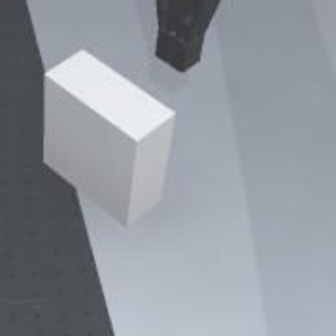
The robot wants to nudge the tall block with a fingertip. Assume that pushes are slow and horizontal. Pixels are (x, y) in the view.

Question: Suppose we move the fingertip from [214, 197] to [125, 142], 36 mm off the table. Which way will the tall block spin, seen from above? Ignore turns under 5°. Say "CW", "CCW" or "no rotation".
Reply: no rotation
